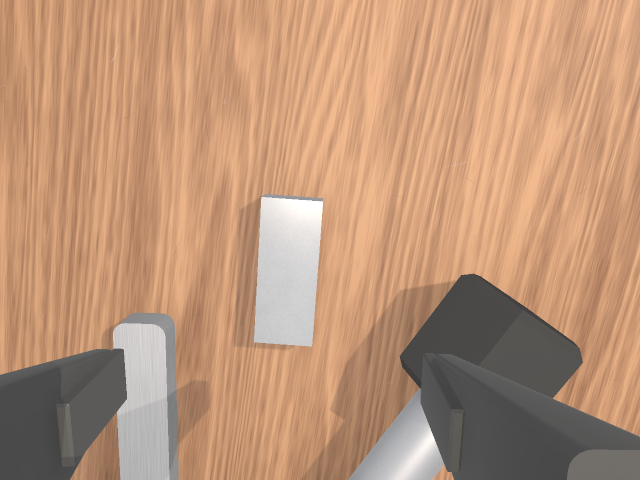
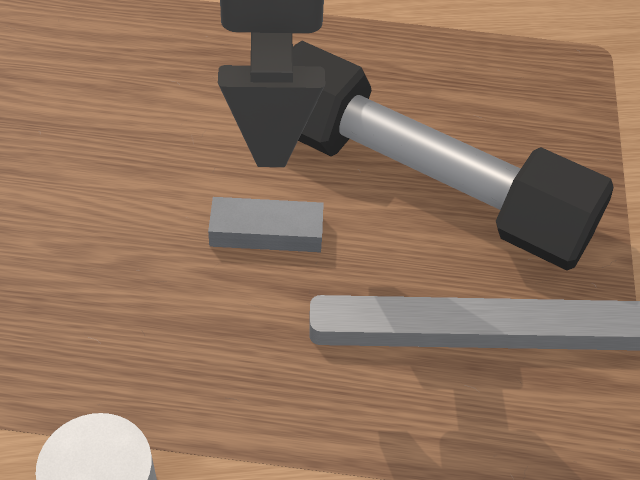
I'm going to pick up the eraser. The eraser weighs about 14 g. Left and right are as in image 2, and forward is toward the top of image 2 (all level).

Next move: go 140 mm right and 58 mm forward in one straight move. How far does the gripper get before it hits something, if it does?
All the way
